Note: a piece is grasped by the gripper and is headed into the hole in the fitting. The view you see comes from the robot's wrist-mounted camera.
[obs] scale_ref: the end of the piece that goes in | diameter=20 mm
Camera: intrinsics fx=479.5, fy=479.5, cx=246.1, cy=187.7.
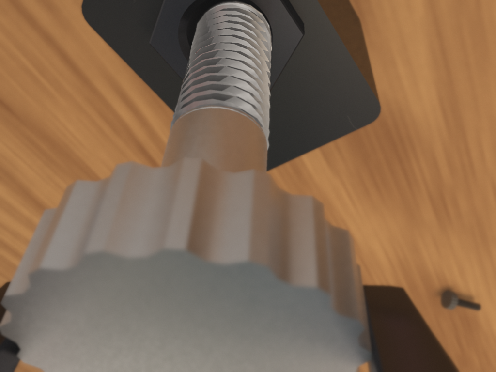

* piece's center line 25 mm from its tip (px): (225, 92)
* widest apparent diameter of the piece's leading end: 70 px
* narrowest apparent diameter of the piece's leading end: 64 px
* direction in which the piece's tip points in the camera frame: [0.05, -0.71, 0.70]
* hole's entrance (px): (225, 39)
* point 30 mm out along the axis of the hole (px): (213, 106)
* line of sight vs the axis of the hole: 29 degrees
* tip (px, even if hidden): (234, 37)
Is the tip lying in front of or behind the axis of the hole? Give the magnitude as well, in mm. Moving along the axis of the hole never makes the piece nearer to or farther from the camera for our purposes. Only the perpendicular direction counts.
in front, 3.1 mm
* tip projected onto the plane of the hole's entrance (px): (235, 30)
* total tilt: 0 degrees
